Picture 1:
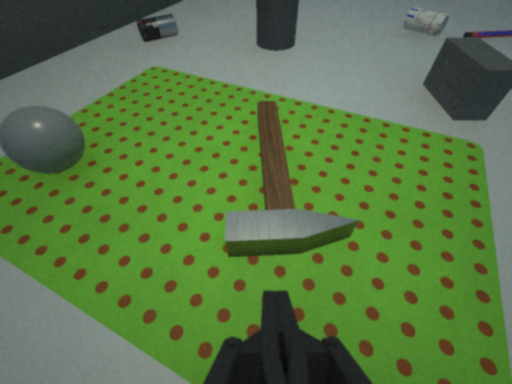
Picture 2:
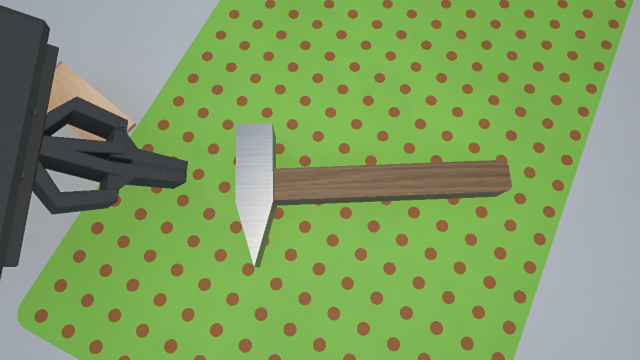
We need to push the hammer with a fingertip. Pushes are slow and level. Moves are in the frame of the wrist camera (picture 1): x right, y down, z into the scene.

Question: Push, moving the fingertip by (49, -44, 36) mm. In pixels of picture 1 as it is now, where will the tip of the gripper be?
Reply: (338, 226)

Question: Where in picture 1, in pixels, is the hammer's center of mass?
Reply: (277, 222)

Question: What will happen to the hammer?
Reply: It slides, and turns counterclockwise by about 15° (seen from above).

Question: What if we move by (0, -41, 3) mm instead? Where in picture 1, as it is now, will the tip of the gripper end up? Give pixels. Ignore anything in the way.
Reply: (274, 238)

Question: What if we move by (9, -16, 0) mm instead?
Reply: (291, 282)
